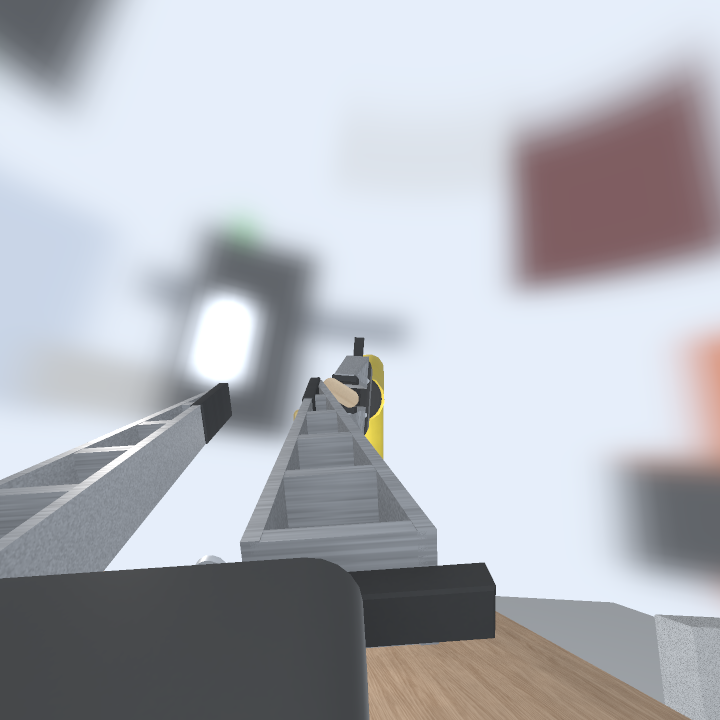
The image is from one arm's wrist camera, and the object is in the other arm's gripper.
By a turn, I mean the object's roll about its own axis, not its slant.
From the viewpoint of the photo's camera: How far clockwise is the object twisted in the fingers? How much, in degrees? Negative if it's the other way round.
28
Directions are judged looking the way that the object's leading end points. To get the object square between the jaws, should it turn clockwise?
yes
